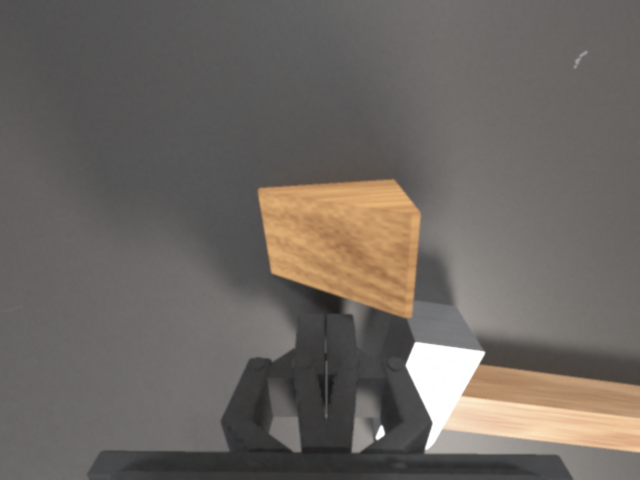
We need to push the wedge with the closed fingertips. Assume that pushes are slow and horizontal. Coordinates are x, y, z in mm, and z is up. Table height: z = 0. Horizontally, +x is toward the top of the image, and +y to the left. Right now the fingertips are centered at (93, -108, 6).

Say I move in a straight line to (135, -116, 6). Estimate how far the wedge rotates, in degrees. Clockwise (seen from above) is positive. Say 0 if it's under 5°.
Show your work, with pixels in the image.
The push goes from (325, 335) to (347, 245).
In the image, it goes mostly up.
The center of mass is at (348, 239). Projected to the push's height, it's at (347, 233).
The push's line passes through the center of mass.
Pushing up, through the center of mass, slides it with almost no turn.
Answer: 0
